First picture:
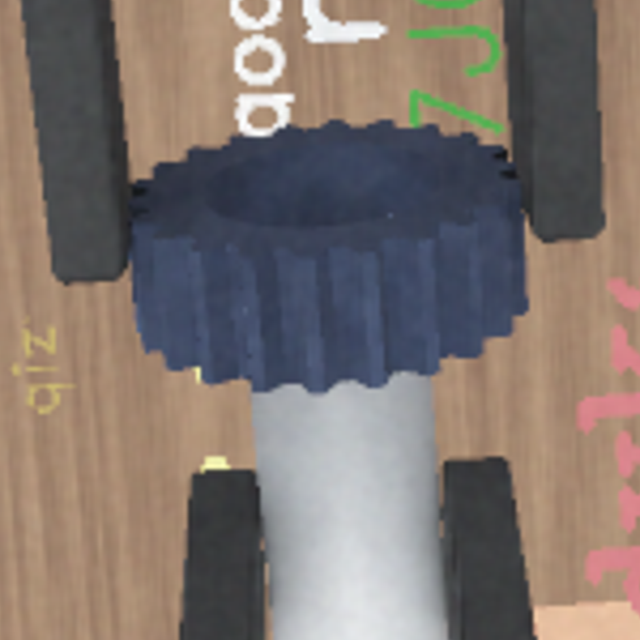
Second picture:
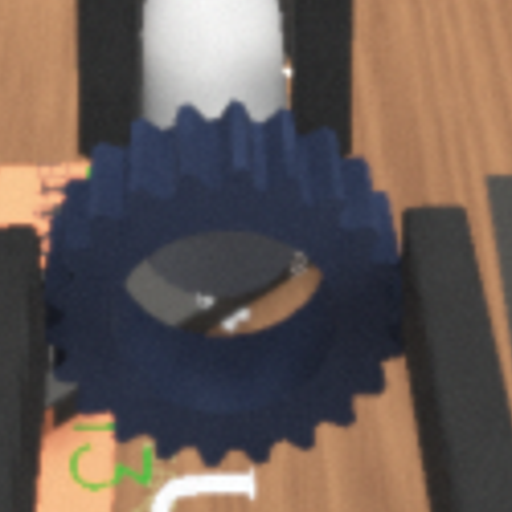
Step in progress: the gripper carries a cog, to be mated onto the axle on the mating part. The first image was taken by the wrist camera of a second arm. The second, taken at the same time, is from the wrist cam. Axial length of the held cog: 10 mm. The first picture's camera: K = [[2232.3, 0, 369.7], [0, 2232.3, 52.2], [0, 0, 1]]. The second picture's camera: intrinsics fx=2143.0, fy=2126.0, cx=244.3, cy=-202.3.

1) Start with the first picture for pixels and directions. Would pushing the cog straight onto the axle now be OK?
Yes. It's lined up and straight, so guide it straight on.
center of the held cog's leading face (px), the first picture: [332, 308]
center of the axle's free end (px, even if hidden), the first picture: [337, 338]
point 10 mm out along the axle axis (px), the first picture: [327, 215]
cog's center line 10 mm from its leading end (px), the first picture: [322, 184]
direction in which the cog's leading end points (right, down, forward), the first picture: [0.07, 0.96, 0.28]
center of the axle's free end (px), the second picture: [219, 231]
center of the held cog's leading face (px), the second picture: [222, 249]
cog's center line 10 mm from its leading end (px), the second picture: [225, 323]
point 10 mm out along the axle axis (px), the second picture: [222, 303]
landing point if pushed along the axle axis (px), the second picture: [221, 232]
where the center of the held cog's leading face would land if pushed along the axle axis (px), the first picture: [335, 338]
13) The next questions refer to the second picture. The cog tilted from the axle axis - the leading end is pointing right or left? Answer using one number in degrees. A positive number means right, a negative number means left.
0
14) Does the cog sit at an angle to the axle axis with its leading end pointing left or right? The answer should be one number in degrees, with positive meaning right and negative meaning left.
0
